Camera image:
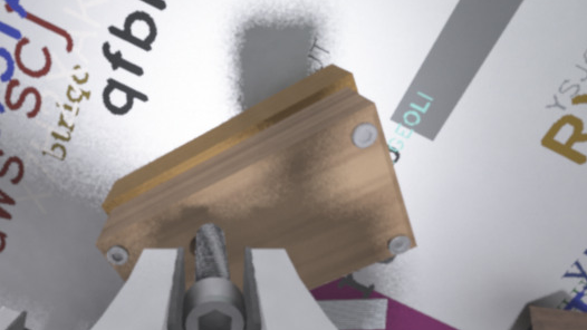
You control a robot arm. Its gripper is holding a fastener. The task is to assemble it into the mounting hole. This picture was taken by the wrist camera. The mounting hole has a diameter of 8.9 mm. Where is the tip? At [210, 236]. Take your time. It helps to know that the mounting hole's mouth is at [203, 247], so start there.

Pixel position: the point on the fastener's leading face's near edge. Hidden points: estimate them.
[210, 223]
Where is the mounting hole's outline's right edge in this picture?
[218, 247]
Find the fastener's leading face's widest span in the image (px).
28 px
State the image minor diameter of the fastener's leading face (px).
25 px
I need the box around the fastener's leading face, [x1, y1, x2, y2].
[196, 223, 224, 248]
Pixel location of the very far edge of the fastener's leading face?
[209, 248]
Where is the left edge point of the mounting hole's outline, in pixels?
[189, 246]
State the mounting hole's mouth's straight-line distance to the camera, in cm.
12.3 cm
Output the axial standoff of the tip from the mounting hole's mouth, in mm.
8 mm
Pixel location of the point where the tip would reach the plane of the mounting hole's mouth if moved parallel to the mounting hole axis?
[210, 223]
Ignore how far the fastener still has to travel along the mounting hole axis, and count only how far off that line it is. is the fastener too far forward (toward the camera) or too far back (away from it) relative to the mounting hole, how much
too far forward, 8 mm
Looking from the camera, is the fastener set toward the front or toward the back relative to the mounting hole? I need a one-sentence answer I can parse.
It is set toward the front.
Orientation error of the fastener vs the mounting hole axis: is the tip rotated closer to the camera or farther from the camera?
Farther
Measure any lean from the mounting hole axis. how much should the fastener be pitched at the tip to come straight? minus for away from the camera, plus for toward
+5°
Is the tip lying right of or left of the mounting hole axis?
Right
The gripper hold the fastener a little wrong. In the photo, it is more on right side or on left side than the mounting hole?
Right side
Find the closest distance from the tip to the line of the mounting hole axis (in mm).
8 mm
